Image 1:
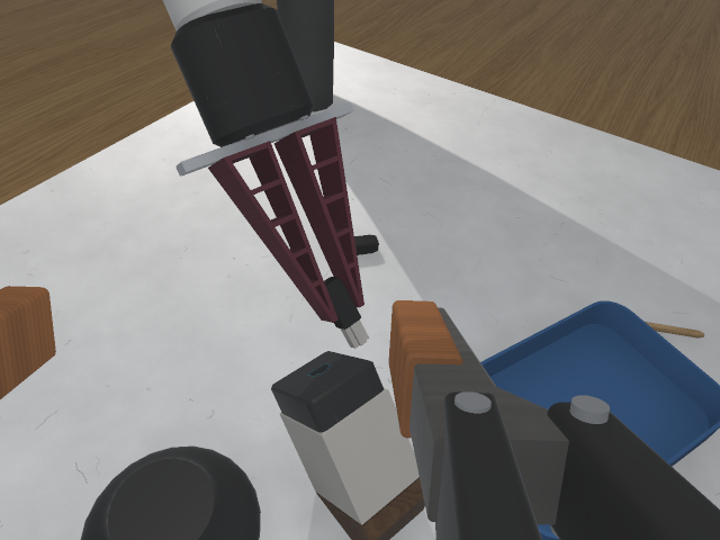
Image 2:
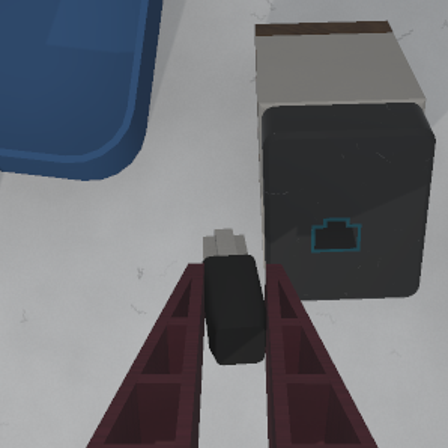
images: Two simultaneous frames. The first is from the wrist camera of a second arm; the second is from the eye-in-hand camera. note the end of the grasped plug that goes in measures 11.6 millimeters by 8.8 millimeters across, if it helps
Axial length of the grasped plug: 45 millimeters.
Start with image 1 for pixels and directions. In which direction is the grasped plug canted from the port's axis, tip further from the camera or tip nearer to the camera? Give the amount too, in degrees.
3° further
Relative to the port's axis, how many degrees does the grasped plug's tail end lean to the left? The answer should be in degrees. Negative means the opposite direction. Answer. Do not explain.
6
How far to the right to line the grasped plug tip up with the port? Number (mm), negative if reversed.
-29.0
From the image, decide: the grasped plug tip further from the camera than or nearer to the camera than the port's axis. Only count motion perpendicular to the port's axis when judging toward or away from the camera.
further
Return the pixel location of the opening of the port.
(319, 370)
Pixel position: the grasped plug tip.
(359, 342)
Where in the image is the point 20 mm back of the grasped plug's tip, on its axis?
(345, 315)
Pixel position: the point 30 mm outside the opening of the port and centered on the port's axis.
(299, 325)
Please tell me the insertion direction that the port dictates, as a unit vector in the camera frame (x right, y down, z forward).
[0.36, 0.91, 0.21]
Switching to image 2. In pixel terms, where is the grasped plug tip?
(223, 245)
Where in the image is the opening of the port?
(336, 238)
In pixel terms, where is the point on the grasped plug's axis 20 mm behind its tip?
(230, 286)
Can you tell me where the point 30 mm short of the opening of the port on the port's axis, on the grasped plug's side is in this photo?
(347, 302)
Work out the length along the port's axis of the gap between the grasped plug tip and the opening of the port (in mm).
0.8
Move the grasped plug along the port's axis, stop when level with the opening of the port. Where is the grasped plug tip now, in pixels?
(223, 243)
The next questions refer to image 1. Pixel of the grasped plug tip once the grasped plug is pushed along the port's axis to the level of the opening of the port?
(360, 343)
